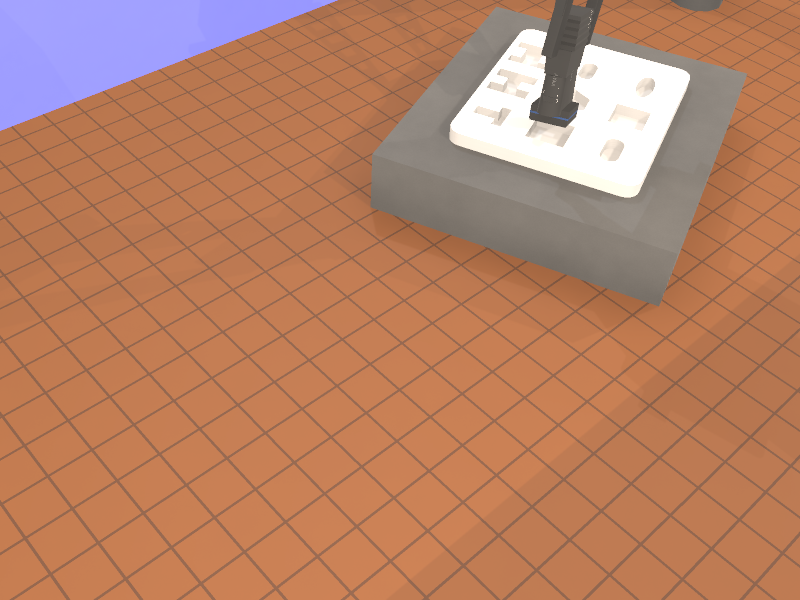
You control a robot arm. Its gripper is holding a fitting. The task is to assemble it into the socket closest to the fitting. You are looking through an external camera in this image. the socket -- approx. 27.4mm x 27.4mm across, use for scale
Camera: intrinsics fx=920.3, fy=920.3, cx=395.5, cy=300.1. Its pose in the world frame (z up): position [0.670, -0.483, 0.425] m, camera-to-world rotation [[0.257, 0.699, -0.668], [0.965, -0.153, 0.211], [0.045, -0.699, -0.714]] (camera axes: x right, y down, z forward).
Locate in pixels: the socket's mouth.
(550, 131)
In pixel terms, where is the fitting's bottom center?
(552, 119)
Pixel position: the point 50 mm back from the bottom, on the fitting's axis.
(567, 45)
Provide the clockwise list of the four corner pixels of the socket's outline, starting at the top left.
(538, 116), (575, 127), (562, 147), (525, 136)
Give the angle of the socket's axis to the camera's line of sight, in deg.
55.9 degrees
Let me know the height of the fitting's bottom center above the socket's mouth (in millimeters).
10.2 mm
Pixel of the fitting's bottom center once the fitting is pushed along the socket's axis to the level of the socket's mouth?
(550, 131)
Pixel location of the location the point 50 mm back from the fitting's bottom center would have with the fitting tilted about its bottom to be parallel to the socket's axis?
(565, 53)
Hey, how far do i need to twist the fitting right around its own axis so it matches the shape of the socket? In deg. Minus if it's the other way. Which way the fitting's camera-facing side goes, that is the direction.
0.0
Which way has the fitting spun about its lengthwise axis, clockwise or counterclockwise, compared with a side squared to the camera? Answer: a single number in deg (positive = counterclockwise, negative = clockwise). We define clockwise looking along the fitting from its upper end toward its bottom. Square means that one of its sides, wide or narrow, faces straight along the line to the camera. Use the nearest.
-12.3
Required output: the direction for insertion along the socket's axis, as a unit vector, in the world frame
[0.00, 0.00, -1.00]
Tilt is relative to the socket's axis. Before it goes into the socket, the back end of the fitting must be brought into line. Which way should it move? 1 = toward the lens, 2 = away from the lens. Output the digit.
1
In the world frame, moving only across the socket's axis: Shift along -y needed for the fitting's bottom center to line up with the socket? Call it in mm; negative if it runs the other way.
-0.1
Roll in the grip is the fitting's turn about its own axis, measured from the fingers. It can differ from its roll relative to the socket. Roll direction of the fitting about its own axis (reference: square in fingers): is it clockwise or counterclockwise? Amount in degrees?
counterclockwise, 10.4 degrees
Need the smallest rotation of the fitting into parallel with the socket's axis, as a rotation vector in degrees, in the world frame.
[8, 14, 0]
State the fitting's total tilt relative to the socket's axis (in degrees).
16.4 degrees
